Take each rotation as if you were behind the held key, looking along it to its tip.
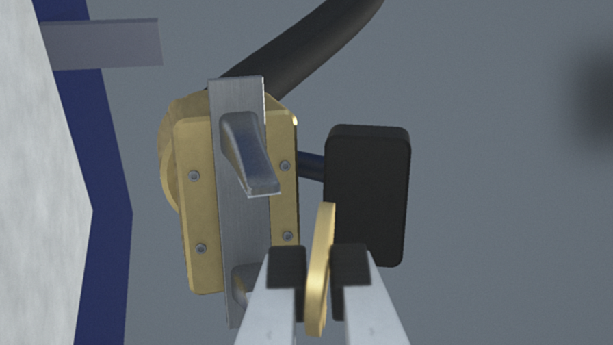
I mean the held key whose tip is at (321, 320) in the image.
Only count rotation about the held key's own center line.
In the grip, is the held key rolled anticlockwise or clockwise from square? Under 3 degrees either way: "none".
clockwise
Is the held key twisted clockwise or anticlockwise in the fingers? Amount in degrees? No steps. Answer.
clockwise, 9.5 degrees
